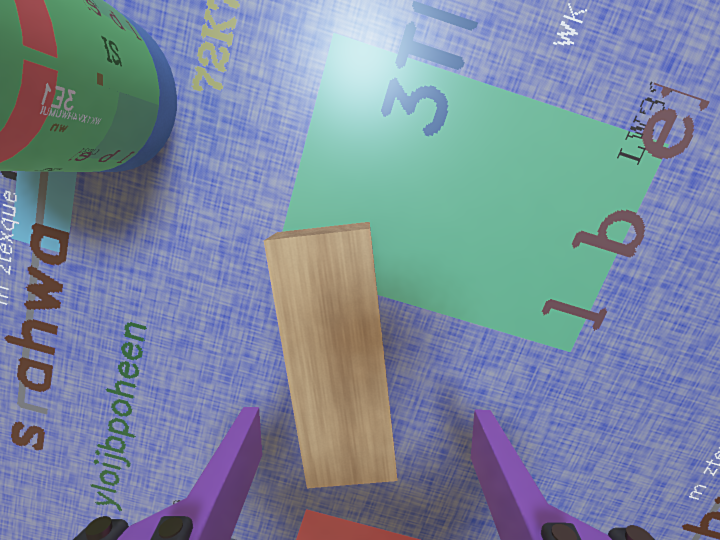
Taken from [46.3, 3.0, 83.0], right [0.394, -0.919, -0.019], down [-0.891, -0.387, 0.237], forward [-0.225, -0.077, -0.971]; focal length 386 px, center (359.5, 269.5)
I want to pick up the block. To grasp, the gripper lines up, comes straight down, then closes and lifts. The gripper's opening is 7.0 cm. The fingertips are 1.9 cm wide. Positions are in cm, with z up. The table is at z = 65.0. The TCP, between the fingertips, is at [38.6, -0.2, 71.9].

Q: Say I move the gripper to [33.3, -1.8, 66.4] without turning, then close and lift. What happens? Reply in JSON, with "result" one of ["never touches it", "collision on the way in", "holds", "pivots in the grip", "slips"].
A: {"result": "holds"}
